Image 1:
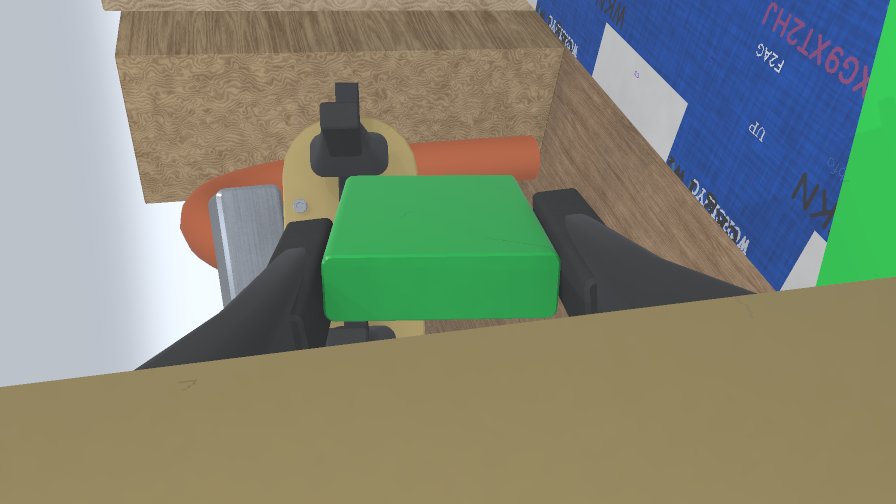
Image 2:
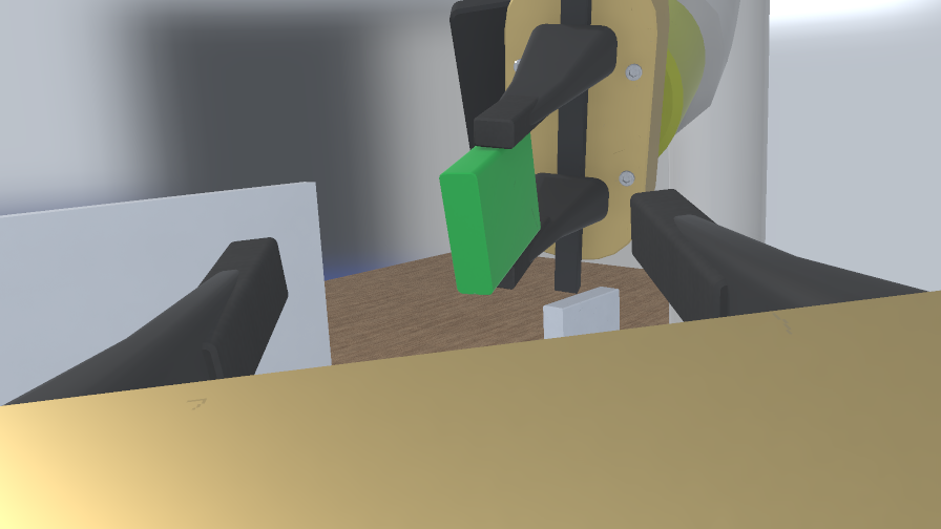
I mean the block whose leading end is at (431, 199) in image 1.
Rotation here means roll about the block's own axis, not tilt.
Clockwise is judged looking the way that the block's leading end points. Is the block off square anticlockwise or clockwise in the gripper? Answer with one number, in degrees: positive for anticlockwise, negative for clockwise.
-7
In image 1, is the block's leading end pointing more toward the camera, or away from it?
Away
